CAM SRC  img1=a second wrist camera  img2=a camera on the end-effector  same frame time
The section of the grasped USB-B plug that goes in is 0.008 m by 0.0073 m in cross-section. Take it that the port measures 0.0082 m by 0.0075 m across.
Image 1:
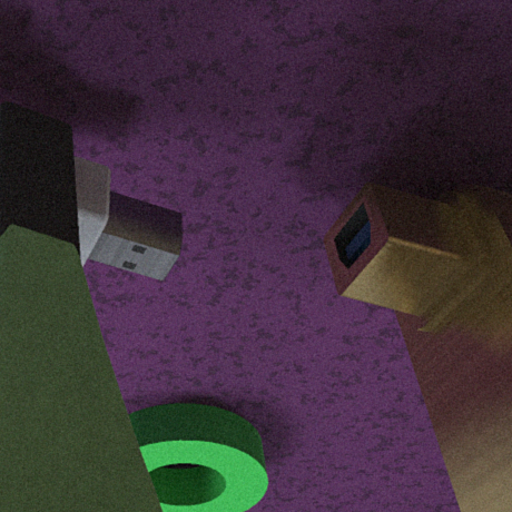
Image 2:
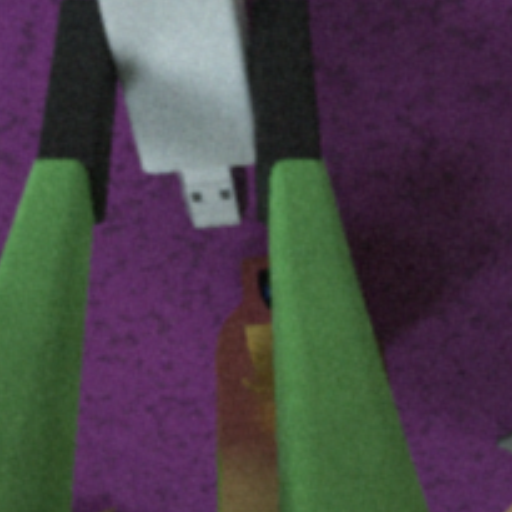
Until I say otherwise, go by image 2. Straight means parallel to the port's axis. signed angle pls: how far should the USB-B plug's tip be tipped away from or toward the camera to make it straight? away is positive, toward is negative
+3°
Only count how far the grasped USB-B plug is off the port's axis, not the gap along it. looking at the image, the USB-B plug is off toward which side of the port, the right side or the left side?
the left side
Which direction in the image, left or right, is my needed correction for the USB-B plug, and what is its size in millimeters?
Right, 6.8 mm
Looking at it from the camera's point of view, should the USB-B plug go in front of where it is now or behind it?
behind
